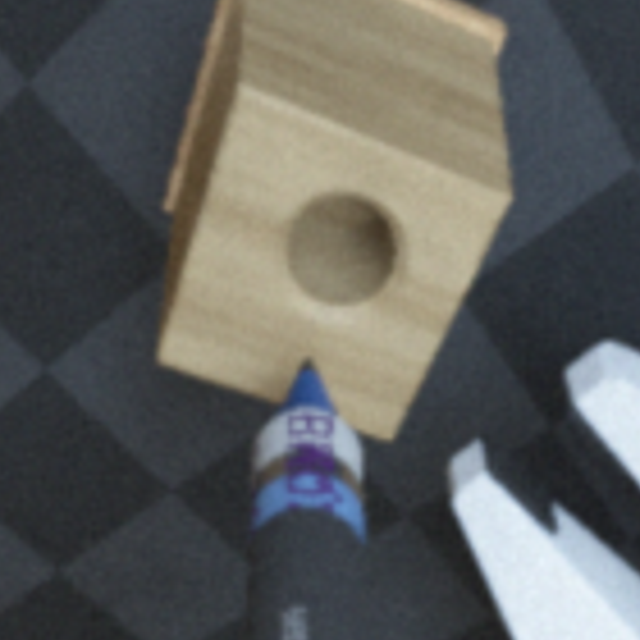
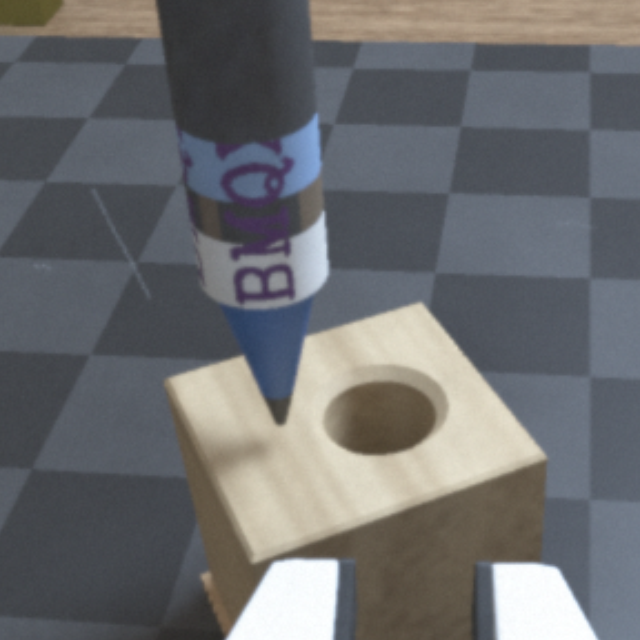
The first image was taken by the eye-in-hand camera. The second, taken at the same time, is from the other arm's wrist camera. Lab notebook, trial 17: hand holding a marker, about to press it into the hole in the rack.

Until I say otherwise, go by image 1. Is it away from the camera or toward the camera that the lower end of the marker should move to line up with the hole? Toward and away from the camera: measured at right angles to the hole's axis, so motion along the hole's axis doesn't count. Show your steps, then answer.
Image 1: leading end at (308, 361), hole at (341, 260)
Image 2: leading end at (280, 422), hole at (378, 407)
Let g be the gap along the axis, d the offset away from image 1's camera, and s the offset to the right in image 1
s ≈ -4.5 mm
In image 1 it looks 12.7 mm out along the axis: 0.5 g + 0.86 d + 0.02 s = 12.7
In image 2 it looks -0.9 mm out along the axis: 0.76 g - 0.43 d - 0.49 s = -0.9
Solving: g = 3.3 mm, d = 13.0 mm
Answer: toward
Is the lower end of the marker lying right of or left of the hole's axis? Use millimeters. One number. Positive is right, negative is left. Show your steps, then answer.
Leading end at (308, 361), hole at (341, 260)
Gap along the axis ≈ 3.2 mm
Pushed straight in, it lands at (308, 348)
Its miss has a component of 31.7 px left
Scale that way ≈ 7.04 px/mm
Offset = 31.7 / 7.04 = 4.5 mm
Answer: -4.5
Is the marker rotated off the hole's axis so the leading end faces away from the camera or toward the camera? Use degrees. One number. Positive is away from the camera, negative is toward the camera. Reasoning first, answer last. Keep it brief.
Leading end at (308, 361)
50 mm back along its center line: (305, 597)
If it were straight, that would be at (304, 608)
The difference has a component of 10.9 px toward the camera
At about 6.1 px/mm, that's 10.9 / 6.1 = 1.8 mm
Its rear end leans asin(1.8 / 50) = 2° that way, so its leading end points away from the camera
Answer: 2
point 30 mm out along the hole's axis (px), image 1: (341, 398)
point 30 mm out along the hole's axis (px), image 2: (364, 211)
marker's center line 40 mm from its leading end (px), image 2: (247, 129)
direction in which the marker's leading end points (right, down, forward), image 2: [0.00, 0.74, 0.67]
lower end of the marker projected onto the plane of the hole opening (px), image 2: (283, 440)
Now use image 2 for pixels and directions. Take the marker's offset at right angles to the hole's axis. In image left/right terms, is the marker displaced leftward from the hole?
Yes
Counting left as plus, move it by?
-12.9 mm
